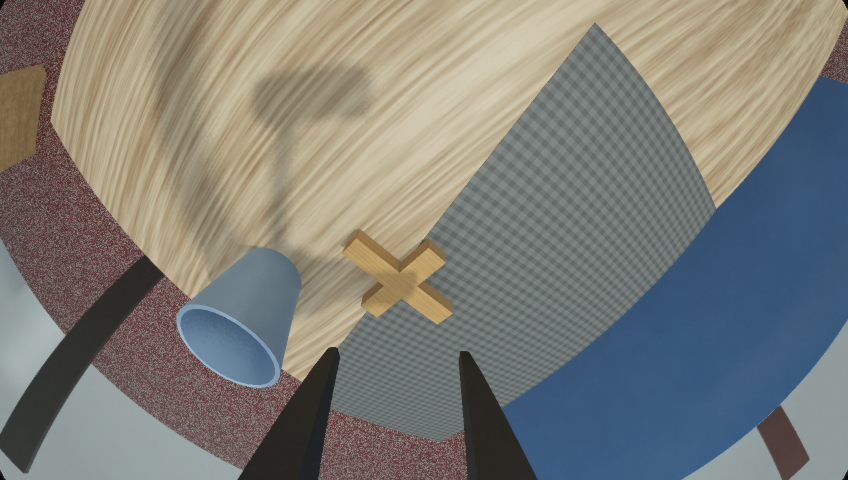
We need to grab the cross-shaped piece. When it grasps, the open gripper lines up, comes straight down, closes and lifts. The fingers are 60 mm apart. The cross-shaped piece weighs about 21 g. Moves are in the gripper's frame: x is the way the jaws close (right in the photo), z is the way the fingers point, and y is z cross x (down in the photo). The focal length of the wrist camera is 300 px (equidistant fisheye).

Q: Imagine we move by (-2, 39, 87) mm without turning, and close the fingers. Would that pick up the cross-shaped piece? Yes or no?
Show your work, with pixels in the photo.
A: Open fingertips: (366, 299) and (442, 301)
Their height above the table: 5 mm
Way in: a finger hits the cross-shaped piece at (361, 306).
Answer: No
